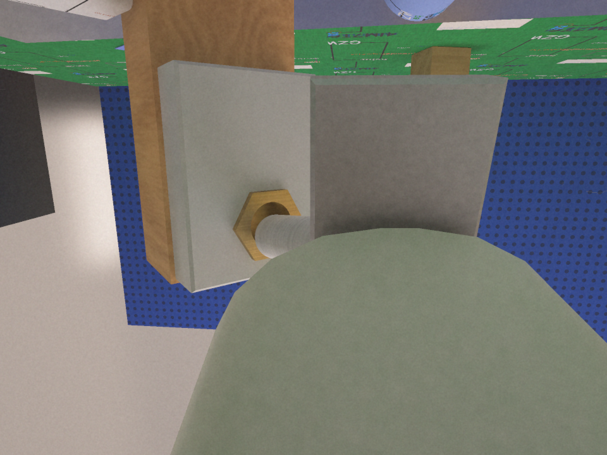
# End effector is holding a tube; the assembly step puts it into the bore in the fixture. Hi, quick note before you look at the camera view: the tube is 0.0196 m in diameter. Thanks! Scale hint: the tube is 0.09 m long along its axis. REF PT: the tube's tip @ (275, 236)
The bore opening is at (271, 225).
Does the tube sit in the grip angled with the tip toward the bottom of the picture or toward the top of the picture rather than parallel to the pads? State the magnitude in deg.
down, 18 degrees
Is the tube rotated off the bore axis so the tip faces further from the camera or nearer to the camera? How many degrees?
further, 11 degrees
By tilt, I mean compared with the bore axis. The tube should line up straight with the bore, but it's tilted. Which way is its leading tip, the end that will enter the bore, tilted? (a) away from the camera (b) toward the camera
a
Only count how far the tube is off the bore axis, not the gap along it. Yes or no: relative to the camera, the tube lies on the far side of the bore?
No
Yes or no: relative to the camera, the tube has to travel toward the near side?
No
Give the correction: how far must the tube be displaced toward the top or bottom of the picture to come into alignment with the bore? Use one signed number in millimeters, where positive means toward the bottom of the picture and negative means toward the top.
-4.2 mm
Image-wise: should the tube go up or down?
Up
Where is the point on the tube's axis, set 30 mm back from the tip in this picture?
(306, 242)
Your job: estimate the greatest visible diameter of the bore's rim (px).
46 px
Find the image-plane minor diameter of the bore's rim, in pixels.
39 px
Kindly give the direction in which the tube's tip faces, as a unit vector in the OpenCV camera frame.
[-0.45, -0.06, 0.89]
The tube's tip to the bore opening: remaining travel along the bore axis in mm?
10.0 mm
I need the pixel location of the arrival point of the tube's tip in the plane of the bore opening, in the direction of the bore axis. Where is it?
(264, 232)
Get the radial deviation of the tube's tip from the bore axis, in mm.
4.8 mm
